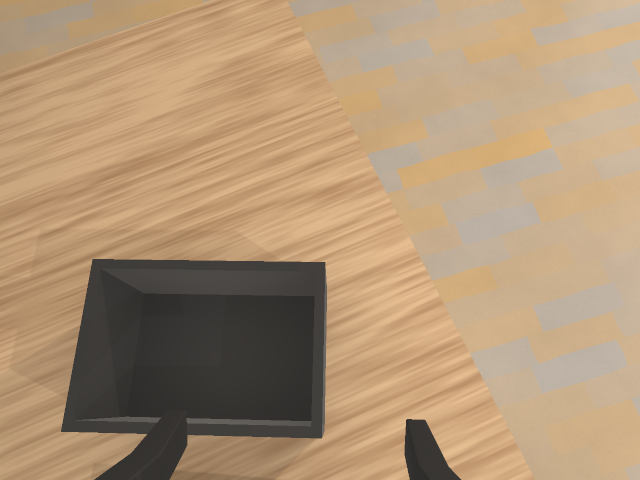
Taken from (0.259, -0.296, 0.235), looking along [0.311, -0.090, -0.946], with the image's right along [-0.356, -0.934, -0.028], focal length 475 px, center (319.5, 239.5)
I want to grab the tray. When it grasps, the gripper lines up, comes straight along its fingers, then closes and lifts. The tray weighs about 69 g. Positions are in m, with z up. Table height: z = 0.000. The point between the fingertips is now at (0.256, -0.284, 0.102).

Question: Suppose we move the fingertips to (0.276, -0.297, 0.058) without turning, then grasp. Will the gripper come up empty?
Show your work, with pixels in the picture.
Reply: Open fingertips: (240, 353) and (397, 358)
Their height above the table: 0.058 m
Way in: clear.
Between the pads: nothing. They close 0.007 m short of it.
Answer: Yes.
